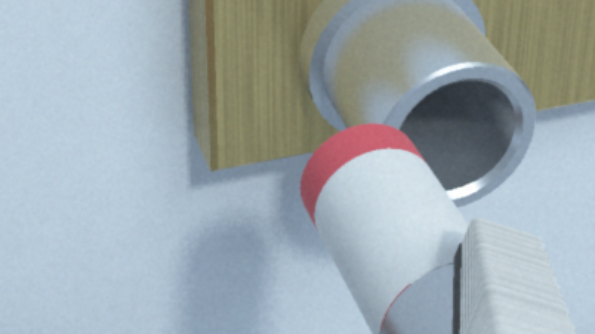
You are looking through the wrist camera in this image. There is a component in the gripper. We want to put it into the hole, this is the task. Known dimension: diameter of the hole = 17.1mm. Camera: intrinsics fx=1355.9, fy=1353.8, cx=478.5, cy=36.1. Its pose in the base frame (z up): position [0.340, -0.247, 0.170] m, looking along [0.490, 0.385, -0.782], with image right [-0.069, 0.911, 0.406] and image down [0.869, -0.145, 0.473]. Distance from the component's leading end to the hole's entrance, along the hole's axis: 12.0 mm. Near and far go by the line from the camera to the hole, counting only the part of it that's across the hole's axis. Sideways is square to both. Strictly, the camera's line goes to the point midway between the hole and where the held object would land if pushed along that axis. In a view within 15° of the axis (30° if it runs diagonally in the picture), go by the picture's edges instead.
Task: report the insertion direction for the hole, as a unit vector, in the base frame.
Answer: [0.00, 0.00, -1.00]
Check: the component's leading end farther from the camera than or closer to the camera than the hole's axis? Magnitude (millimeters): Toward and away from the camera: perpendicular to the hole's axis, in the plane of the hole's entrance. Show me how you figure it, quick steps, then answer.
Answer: Tip at [358, 174], hole at [458, 140]
Gap along the axis ≈ 12.0 mm
Pushed straight in, it lands at [325, 120]
Its miss has a component of 91.1 px closer to the camera
Scale that way ≈ 6.12 px/mm
Offset = 91.1 / 6.12 = 14.9 mm
=> 14.9 mm closer
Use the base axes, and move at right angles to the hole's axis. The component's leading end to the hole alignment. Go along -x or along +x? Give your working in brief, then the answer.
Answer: Move right ≈ 12.4 mm, along [-0.50, 0.87, 0.00]
Move farther from the camera ≈ 14.9 mm, along [0.87, 0.50, 0.00]
x: 12.4 × -0.5 + 14.9 × 0.87 = 6.8 mm
=> +x
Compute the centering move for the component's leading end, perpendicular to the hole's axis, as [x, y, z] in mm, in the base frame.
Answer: [6.7, 18.2, 0.0]
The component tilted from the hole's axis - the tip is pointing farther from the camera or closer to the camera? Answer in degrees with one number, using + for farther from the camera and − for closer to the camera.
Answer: 0
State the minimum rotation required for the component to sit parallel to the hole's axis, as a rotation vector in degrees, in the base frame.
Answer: [0, 0, 0]
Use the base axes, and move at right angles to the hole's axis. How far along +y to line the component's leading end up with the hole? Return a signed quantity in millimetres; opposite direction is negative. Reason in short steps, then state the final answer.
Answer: Move right ≈ 12.4 mm, along [-0.50, 0.87, 0.00]
Move farther from the camera ≈ 14.9 mm, along [0.87, 0.50, 0.00]
y: 12.4 × 0.87 + 14.9 × 0.5 = 18.2 mm
=> 18.2
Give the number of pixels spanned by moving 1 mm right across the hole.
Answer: 7.7
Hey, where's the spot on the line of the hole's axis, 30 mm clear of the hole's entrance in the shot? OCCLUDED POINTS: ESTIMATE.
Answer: [563, 282]
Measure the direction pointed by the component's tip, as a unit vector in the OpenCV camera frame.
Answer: [-0.40, -0.47, 0.78]
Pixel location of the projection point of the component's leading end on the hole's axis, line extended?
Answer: [497, 192]
